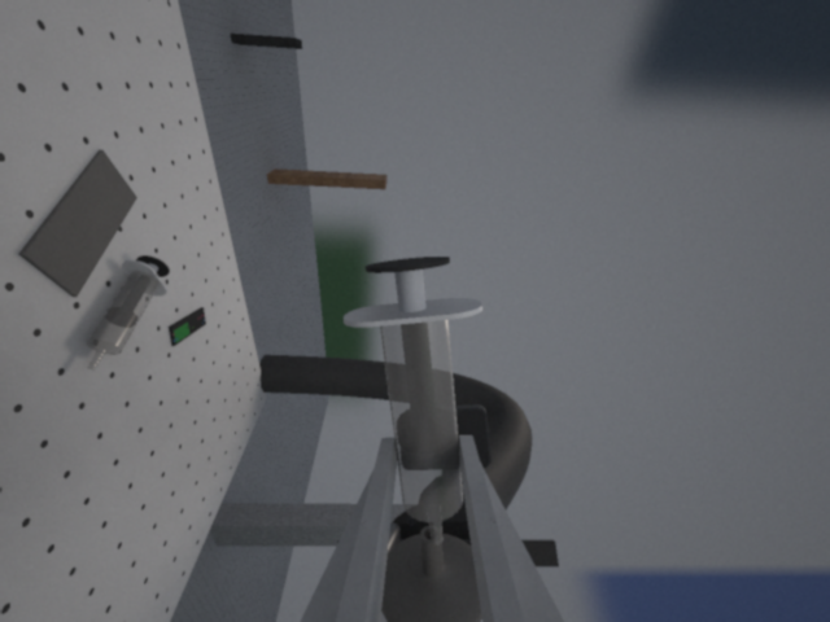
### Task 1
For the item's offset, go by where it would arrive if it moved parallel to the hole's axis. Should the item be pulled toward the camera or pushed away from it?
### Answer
pushed
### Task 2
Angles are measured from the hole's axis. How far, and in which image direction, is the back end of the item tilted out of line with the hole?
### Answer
3.3° to the left
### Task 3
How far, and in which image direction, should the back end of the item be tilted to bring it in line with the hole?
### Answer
3.3° to the right
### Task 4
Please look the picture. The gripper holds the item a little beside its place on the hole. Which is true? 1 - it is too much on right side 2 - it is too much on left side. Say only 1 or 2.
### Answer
1
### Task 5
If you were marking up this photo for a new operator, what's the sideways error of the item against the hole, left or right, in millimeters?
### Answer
Right, 2.1 mm
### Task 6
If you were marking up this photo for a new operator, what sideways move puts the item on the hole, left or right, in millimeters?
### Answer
Left, 2.1 mm
